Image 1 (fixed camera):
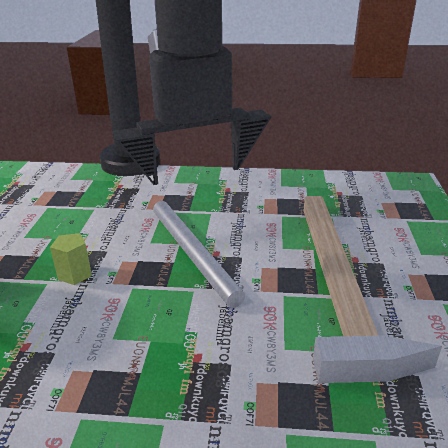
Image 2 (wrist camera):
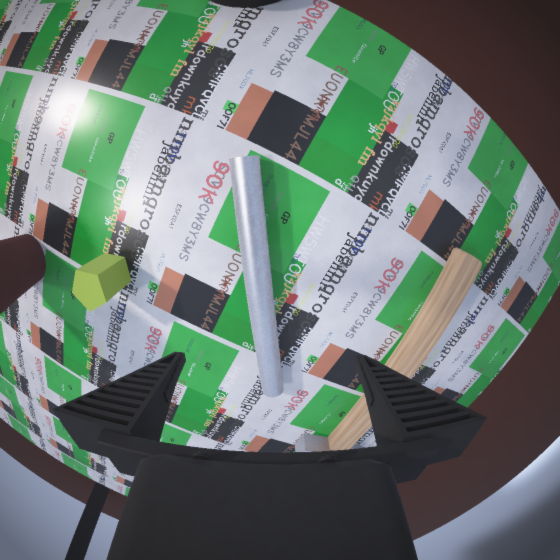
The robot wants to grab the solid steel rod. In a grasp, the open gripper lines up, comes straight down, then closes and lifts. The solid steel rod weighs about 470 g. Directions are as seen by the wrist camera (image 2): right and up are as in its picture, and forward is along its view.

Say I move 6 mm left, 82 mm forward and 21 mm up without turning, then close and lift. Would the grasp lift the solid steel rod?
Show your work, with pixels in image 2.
Open fingertips: [213, 300] and [319, 302]
Their height above the table: 9 mm
Way in: clear.
The fingers overlap it by 11 mm from their tips.
Width at the pads: 19 mm
Once gripped, the pads press on it about 5° from head-on.
Weight: about 470 g
Center of mass: [259, 294], 6 mm horizontally from the middle of where it's gripped
The pads can hold that.
Answer: Yes

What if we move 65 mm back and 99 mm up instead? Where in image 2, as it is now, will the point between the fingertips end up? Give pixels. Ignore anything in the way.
[262, 57]

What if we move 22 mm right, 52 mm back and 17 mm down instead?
[334, 454]

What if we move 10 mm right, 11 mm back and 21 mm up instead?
[293, 319]

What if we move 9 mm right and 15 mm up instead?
[290, 329]
